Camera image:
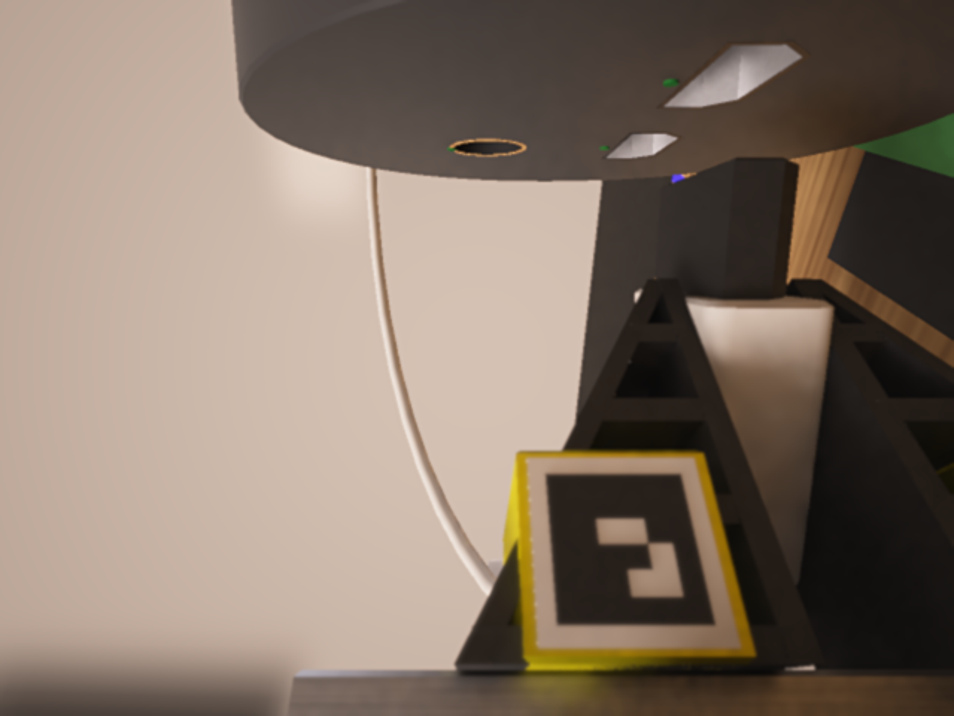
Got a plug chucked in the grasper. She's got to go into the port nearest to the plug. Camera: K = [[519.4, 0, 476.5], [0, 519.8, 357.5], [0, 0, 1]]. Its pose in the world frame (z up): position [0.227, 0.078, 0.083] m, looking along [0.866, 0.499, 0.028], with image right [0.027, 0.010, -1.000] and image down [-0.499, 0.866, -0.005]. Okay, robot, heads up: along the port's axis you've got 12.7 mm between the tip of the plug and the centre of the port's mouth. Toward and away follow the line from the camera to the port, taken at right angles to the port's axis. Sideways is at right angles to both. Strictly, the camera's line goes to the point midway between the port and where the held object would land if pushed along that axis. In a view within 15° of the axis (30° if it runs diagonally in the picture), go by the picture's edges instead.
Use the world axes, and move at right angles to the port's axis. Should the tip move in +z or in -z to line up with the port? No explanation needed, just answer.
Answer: -z
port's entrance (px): (728, 80)
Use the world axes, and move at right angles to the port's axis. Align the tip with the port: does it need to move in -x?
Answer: no
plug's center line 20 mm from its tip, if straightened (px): (713, 324)
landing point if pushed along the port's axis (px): (735, 70)
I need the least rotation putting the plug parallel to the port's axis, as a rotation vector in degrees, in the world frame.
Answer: [0, 0, 0]
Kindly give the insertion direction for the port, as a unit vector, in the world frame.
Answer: [0.33, -0.94, 0.00]
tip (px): (726, 174)
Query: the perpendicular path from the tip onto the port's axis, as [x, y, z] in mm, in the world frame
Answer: [3.8, 1.3, -0.9]
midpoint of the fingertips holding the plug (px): (709, 320)
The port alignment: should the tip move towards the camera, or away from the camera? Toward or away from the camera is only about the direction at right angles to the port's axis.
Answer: away
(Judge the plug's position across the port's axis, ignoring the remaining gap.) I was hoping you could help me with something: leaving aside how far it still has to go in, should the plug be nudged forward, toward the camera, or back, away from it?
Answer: back
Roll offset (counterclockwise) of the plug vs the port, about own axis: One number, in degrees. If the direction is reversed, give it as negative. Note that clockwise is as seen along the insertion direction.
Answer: -2
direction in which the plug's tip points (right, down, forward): [0.00, -0.98, -0.19]
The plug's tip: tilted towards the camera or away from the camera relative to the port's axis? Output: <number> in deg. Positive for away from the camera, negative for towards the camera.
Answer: 0
